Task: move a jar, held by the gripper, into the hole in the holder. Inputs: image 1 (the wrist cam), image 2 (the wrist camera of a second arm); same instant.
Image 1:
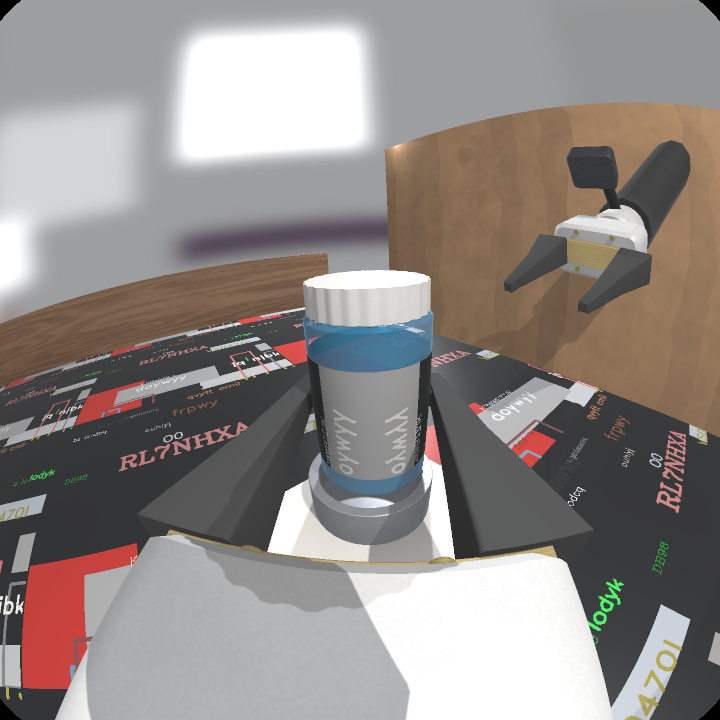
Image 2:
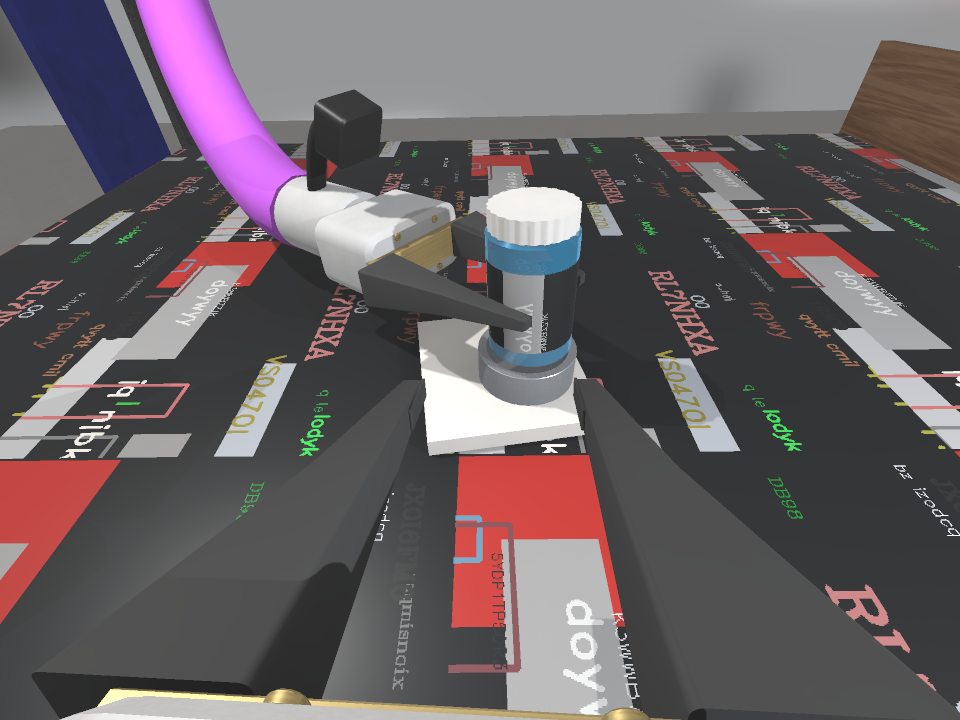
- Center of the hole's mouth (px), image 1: [370, 469]
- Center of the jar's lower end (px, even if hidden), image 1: [372, 460]
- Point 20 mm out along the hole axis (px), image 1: [369, 437]
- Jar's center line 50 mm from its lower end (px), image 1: [370, 370]
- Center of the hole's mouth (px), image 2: [527, 345]
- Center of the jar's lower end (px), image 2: [529, 343]
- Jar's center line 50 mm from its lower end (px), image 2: [531, 271]
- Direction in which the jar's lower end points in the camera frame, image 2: [0.05, 0.78, 0.63]
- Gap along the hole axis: 4 mm
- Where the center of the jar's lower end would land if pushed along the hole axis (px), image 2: [529, 348]
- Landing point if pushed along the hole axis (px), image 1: [373, 466]

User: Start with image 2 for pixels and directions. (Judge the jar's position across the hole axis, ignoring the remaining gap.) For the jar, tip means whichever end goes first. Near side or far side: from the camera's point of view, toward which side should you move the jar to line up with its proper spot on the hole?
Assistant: Far side

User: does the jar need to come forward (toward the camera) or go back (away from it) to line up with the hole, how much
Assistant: back, 2 mm

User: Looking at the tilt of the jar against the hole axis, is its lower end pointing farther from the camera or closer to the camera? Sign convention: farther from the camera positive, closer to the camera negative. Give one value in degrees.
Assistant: -1

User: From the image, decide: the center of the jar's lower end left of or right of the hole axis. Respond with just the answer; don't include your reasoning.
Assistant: Right

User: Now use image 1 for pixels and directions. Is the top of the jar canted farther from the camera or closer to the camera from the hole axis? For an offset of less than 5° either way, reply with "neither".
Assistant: neither

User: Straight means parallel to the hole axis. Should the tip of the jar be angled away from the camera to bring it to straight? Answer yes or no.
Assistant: no
